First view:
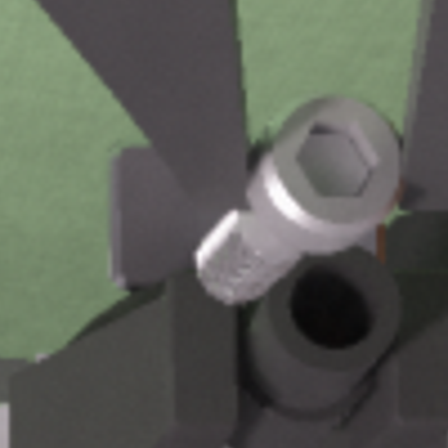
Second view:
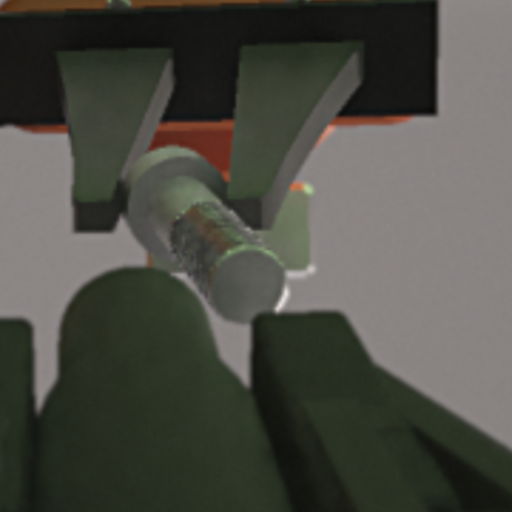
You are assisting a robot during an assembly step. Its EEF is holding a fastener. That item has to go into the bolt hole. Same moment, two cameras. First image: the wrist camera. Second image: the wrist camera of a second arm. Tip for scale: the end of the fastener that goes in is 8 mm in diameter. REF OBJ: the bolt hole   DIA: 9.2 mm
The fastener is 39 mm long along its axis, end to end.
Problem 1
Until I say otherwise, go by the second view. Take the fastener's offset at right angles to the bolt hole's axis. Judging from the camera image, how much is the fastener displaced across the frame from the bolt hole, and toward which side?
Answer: 11.2 mm toward the right
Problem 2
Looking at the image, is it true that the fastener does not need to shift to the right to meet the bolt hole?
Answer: Yes
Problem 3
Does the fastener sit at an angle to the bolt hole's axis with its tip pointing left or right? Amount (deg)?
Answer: right, 7.2 deg
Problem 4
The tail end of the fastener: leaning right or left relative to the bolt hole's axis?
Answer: left
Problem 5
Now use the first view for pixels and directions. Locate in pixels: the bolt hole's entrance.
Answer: (334, 305)
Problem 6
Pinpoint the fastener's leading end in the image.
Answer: (234, 265)
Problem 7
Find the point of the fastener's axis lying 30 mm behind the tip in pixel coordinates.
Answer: (310, 186)
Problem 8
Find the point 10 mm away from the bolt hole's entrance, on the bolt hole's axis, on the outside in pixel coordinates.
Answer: (348, 283)
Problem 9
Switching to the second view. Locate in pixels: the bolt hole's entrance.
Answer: (135, 339)
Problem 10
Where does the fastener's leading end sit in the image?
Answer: (248, 286)
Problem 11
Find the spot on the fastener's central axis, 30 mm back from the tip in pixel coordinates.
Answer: (183, 213)
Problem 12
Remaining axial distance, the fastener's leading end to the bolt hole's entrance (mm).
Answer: 6.9 mm
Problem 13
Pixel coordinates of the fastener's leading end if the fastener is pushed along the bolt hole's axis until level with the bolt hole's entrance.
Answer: (257, 309)
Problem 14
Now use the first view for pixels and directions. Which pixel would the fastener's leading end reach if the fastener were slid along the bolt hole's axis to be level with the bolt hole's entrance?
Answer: (227, 280)
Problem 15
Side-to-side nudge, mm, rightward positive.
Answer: 10.9 mm
